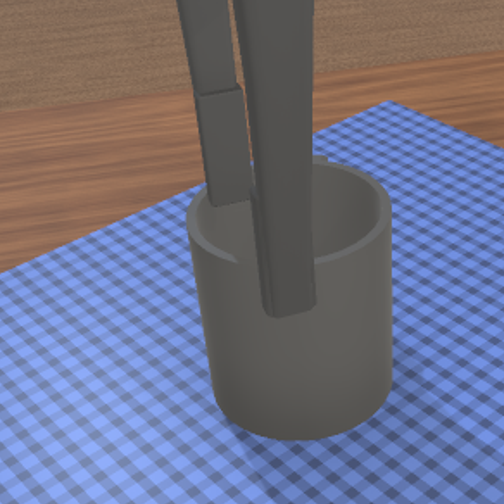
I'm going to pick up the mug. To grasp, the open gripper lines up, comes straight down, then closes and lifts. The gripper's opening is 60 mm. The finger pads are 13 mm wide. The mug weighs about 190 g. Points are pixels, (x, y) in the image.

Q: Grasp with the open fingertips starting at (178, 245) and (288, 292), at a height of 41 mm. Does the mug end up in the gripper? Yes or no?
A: Yes
